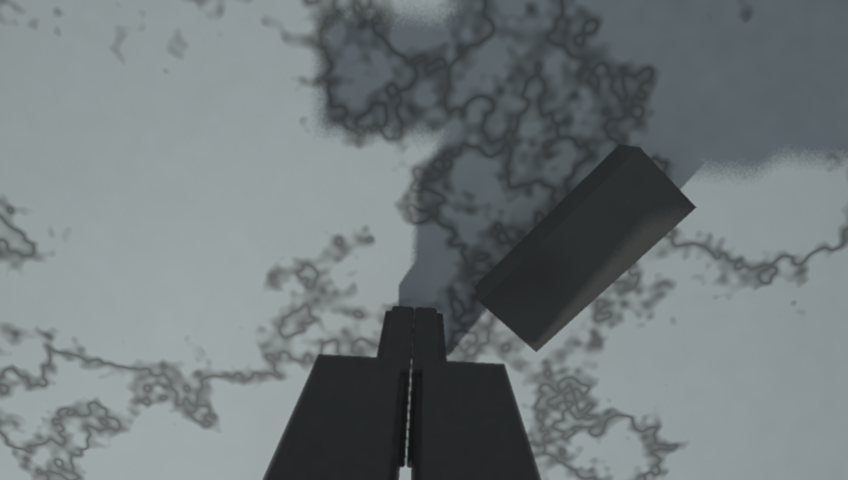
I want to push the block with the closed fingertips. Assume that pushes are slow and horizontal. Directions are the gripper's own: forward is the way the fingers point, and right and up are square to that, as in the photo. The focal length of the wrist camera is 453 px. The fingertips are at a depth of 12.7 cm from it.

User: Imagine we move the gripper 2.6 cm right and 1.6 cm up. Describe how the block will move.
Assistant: It slides along with almost no turn.
